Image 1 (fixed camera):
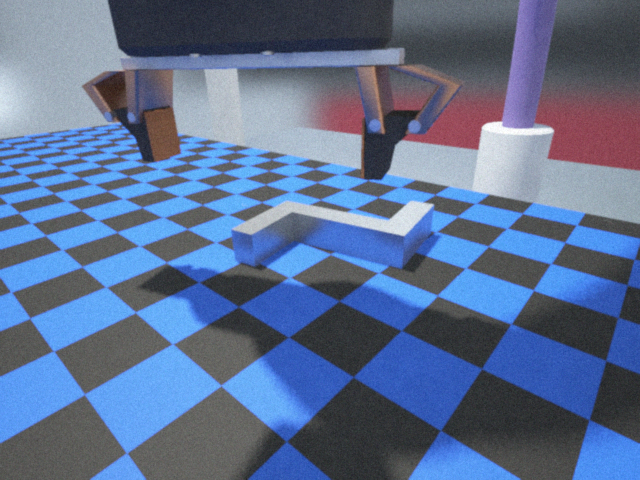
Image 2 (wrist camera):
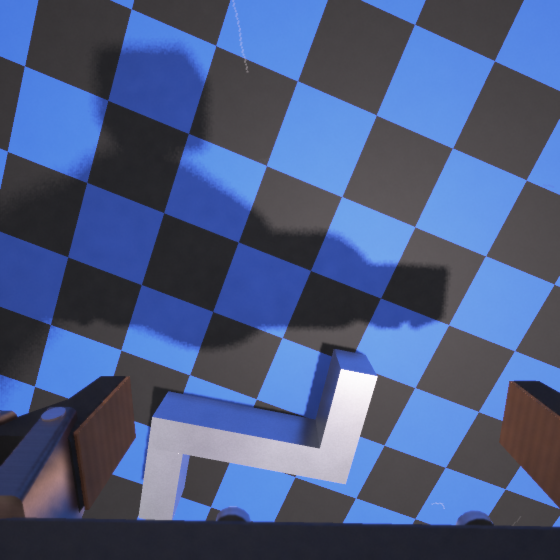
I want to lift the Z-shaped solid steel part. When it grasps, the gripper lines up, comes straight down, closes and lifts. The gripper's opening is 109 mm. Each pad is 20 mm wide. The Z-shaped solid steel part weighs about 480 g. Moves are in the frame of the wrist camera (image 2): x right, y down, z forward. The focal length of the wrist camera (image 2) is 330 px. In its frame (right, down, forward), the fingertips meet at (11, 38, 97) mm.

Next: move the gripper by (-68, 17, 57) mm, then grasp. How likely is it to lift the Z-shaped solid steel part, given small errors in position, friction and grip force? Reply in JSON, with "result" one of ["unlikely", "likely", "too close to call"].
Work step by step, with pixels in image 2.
Open fingertips: (42, 396) and (274, 399)
Their height above the table: 15 mm
Way in: clear.
The fingers overlap it by 6 mm from their tips.
They only catch its edge, so the first finger pushes it aside.
Answer: {"result": "unlikely"}

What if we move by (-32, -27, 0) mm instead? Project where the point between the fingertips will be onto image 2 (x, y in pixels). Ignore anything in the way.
(208, 318)
